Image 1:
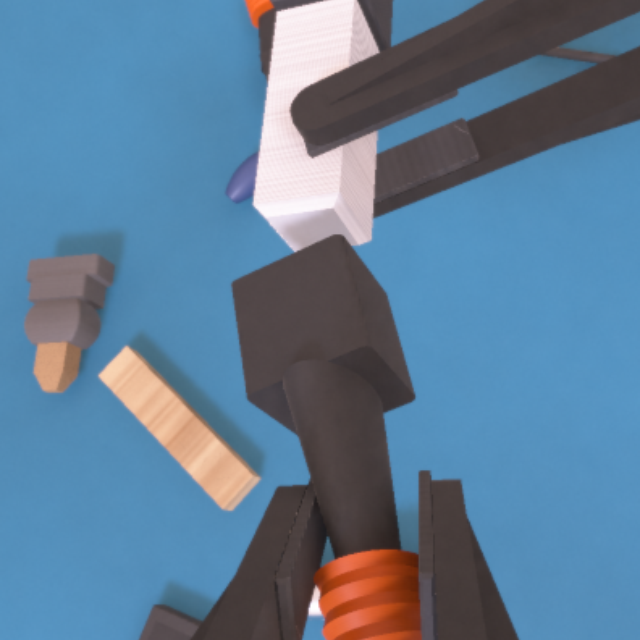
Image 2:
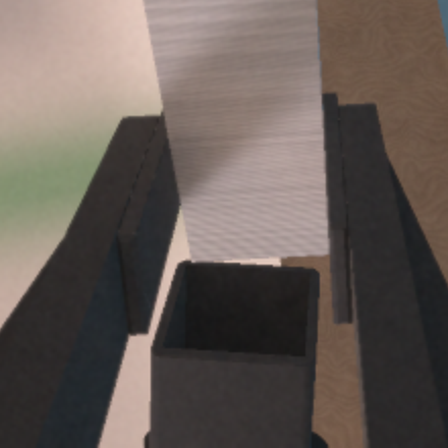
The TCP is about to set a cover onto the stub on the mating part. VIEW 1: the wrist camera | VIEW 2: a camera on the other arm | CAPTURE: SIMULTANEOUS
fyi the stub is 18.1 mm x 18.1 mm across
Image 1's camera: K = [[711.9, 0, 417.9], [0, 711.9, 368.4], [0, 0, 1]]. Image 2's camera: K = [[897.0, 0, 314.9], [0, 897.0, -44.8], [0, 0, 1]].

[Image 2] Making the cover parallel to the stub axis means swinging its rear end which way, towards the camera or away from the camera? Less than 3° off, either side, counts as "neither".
Away
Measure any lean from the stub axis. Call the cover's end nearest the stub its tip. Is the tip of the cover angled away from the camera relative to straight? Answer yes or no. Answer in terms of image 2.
yes
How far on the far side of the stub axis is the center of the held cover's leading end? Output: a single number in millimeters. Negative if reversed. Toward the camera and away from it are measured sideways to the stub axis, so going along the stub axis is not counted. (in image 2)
-2
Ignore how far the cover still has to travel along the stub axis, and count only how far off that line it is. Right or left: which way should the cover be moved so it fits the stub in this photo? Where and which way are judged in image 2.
right
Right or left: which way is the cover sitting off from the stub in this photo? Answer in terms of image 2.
left
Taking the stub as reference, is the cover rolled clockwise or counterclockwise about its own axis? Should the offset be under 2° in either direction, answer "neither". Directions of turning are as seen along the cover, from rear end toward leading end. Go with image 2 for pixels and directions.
Counterclockwise
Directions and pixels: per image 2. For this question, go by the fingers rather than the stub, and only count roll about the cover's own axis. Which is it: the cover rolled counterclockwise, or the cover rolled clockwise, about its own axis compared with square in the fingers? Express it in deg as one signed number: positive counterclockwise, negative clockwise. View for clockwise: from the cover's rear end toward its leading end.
19
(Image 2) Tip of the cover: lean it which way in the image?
Left
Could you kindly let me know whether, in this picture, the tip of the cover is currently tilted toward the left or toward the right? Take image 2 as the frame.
The tip is tilted toward the right.
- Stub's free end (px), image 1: [313, 231]
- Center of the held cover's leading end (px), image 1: [312, 289]
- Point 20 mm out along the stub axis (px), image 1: [305, 321]
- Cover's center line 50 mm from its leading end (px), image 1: [366, 542]
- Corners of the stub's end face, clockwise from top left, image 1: [265, 217], [332, 207], [358, 244], [296, 252]
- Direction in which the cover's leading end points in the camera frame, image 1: [-0.24, -0.83, 0.51]
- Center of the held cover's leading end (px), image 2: [241, 307]
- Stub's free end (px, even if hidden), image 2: [263, 214]
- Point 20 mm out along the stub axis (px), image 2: [274, 306]
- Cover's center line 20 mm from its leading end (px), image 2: [237, 422]
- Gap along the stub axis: 16 mm
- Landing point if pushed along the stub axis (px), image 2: [230, 234]
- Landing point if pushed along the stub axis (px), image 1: [319, 217]
